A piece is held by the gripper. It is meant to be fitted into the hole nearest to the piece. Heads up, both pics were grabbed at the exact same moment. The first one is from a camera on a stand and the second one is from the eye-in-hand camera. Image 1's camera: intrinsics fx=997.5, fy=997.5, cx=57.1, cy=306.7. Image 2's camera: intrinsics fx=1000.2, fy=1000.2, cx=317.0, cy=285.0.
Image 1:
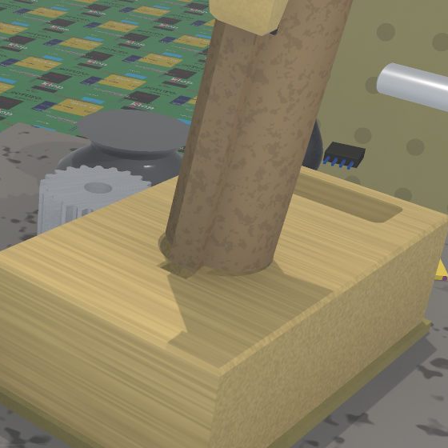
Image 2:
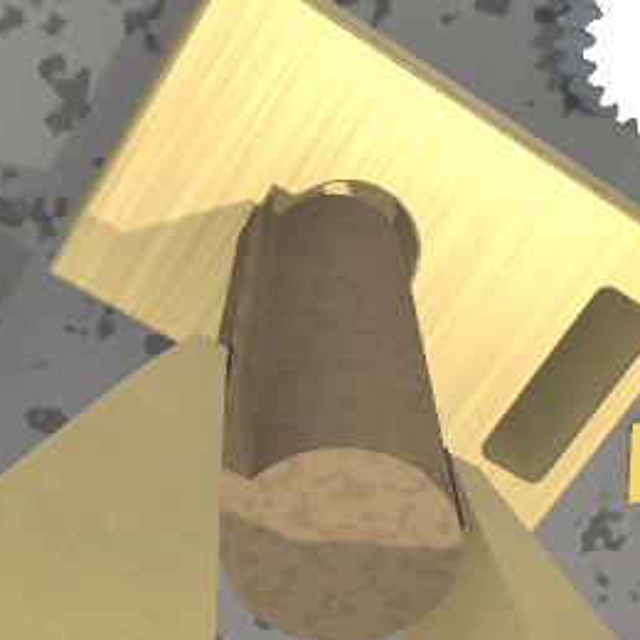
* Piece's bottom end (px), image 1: (219, 241)
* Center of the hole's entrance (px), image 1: (215, 248)
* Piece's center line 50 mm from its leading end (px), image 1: (268, 62)
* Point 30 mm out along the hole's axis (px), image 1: (231, 143)
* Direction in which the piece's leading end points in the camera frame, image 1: [-0.14, 0.81, 0.56]
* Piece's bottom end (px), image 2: (332, 262)
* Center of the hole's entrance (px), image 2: (345, 253)
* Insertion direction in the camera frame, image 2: [-0.06, -0.32, 0.95]
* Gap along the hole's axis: 4 mm
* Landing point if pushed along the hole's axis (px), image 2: (330, 257)
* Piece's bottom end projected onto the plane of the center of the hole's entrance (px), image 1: (217, 253)
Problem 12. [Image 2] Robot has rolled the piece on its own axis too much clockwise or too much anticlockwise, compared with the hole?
anticlockwise
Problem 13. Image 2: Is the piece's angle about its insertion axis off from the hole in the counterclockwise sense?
Yes.
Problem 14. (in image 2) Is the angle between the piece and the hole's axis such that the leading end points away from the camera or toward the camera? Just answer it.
Toward
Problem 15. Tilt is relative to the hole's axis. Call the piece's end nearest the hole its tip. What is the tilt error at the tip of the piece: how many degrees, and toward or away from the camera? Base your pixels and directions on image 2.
4° toward the camera
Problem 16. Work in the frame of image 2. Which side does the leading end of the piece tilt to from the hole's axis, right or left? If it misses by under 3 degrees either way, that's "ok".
Right
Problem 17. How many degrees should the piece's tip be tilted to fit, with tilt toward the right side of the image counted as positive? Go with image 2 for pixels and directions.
-5°
